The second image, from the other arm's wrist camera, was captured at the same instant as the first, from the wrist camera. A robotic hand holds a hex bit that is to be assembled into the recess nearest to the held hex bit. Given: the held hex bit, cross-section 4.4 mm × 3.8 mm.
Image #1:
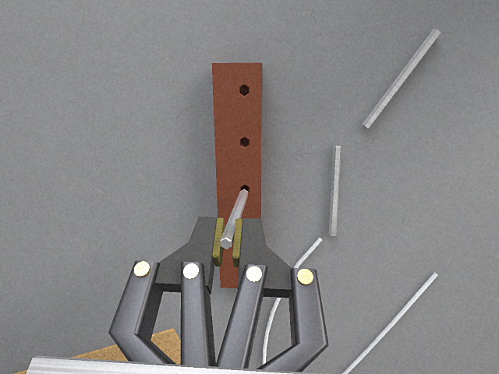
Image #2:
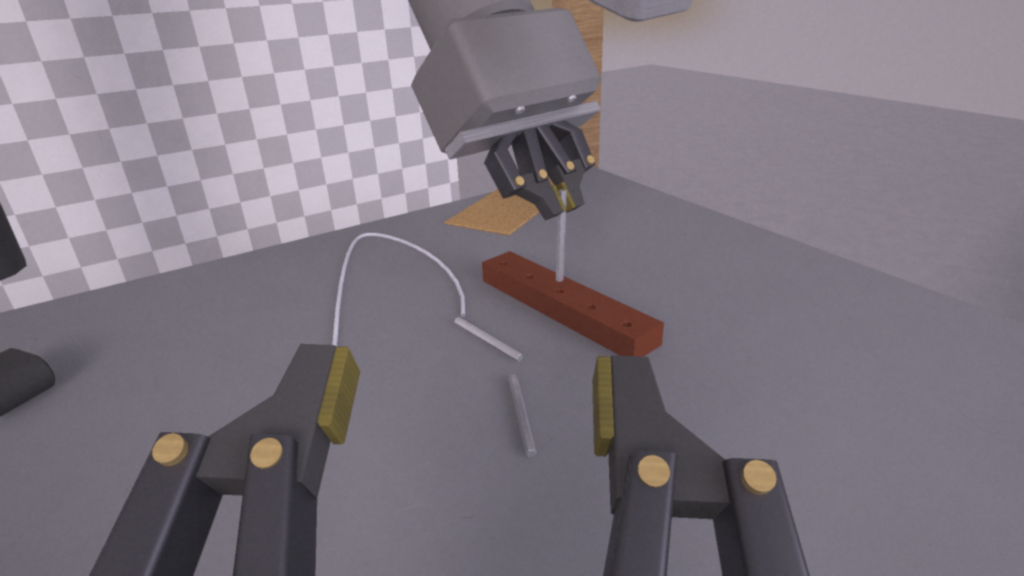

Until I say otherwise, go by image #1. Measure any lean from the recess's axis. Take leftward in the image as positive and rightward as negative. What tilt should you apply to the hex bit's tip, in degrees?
2.5°
